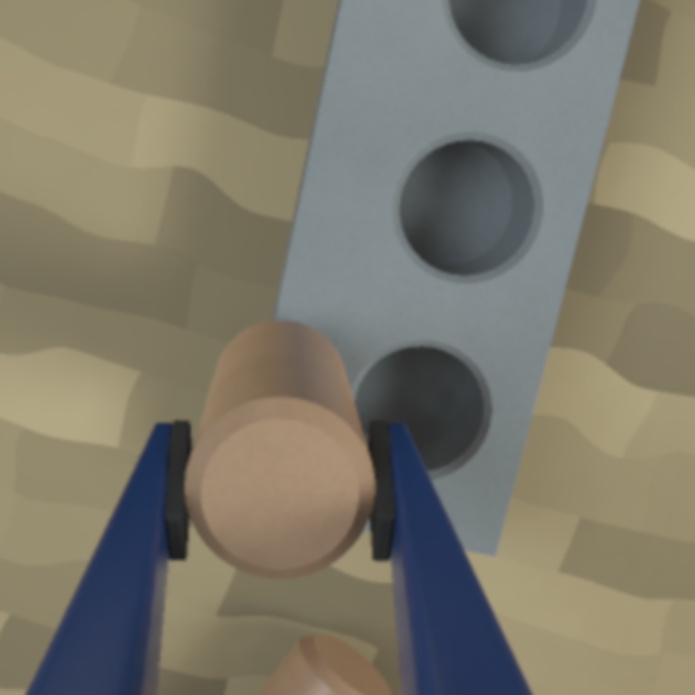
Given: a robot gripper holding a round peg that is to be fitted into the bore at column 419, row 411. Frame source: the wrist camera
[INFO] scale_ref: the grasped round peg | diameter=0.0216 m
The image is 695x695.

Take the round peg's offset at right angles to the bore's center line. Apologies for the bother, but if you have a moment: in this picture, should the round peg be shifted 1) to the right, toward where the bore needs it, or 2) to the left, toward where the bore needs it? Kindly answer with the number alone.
1
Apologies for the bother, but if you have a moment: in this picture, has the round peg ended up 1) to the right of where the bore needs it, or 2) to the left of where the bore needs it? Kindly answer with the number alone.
2
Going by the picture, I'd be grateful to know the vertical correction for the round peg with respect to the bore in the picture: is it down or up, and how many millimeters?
Down, 5 mm
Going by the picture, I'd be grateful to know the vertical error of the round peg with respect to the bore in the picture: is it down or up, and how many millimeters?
Up, 5 mm
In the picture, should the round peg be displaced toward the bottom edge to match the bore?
Yes
